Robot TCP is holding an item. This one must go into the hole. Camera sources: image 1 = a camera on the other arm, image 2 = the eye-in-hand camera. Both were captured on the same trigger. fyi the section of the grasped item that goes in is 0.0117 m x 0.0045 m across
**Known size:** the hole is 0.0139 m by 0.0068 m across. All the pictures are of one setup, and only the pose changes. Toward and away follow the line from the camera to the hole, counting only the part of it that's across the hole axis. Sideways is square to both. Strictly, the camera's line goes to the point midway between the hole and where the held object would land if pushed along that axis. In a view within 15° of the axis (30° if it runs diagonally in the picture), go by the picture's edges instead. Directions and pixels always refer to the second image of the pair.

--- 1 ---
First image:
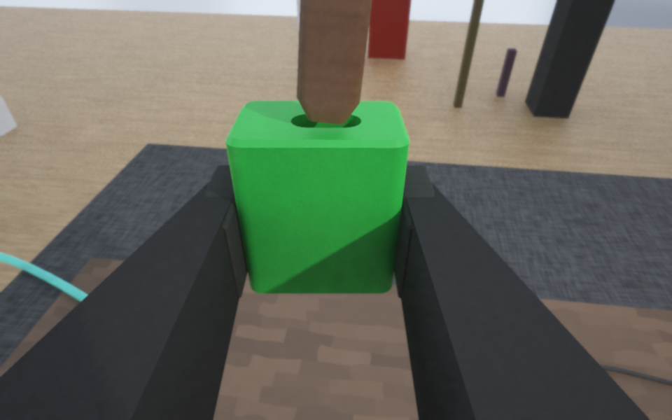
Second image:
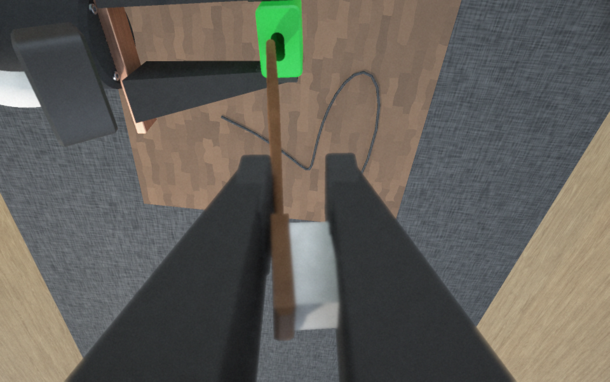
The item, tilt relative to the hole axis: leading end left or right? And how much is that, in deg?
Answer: 5° left

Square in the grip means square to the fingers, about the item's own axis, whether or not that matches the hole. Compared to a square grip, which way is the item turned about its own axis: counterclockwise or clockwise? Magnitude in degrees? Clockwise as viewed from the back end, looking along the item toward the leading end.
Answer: 4° clockwise

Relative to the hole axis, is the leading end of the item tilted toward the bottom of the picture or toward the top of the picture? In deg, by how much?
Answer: 5° up

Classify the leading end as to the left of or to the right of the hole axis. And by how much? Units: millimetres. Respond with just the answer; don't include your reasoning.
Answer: 3.7 mm left

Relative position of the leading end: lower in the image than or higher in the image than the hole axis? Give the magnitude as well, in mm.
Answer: 0.3 mm lower
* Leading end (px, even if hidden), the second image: (270, 48)
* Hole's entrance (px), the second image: (277, 47)

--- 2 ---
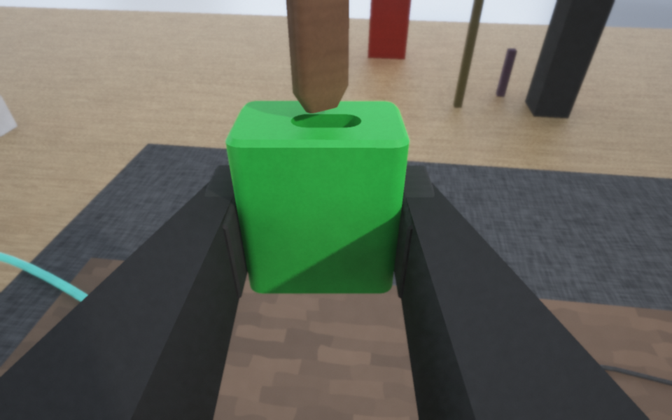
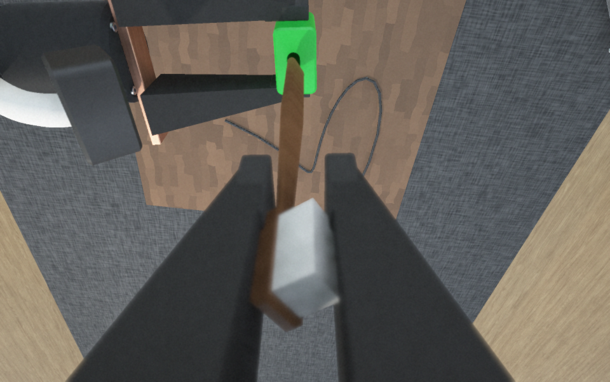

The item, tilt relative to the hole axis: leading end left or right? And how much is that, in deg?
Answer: 1° right

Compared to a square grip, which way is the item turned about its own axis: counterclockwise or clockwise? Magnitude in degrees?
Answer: 32° counterclockwise

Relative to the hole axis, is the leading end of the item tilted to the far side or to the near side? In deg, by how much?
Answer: 1° to the far side

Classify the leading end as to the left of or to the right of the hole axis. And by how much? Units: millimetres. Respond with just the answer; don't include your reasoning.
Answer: 1.2 mm right

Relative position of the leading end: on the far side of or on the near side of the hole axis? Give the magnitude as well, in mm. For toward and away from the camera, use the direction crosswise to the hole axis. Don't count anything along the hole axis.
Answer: 1.0 mm to the near side
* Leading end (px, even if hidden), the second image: (296, 65)
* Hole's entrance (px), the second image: (293, 66)

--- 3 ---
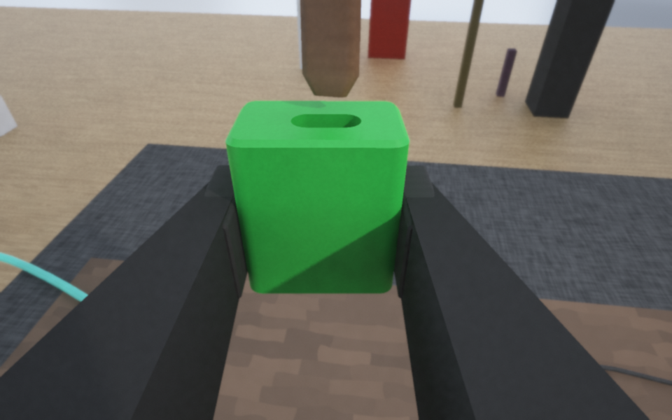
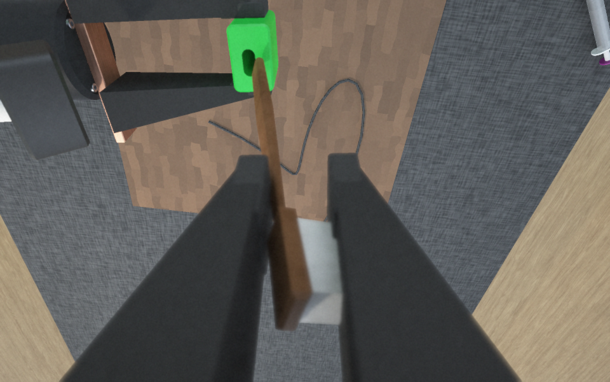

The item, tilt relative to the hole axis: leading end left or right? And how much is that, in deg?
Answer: 8° left

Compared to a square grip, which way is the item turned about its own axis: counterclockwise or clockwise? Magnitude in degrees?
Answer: 19° clockwise

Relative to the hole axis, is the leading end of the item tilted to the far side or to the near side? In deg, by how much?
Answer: 4° to the far side

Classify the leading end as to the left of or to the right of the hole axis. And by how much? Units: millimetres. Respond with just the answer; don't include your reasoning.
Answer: 4.4 mm right
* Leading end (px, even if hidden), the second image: (257, 66)
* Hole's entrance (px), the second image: (249, 63)

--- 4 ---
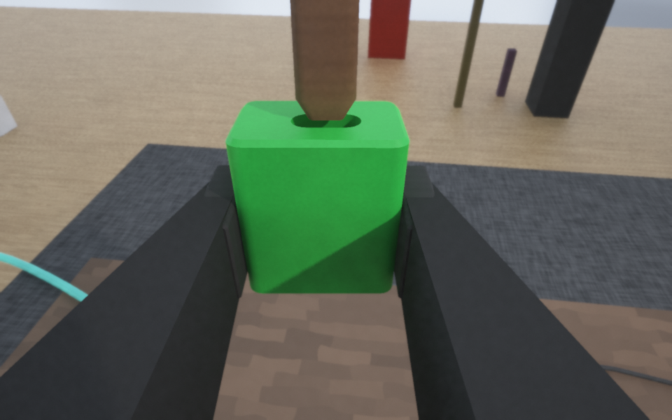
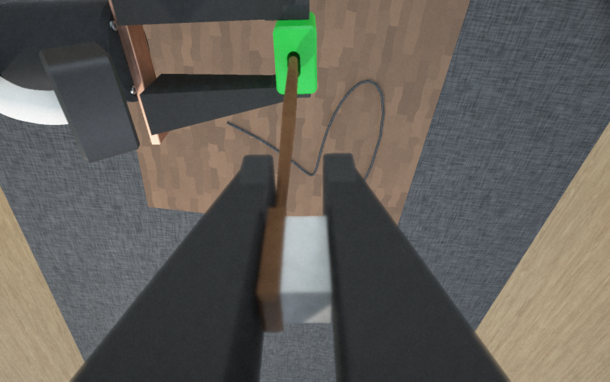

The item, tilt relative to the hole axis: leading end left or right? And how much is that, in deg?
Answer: 0°

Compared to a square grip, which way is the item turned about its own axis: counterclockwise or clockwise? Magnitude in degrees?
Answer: 0°

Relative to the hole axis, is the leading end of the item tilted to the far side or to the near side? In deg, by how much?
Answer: 0°

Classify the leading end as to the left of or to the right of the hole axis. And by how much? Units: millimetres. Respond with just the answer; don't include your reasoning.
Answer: 0.0 mm

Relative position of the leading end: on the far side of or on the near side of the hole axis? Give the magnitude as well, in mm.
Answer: 0.0 mm
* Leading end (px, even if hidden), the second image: (293, 65)
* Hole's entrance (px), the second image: (293, 65)
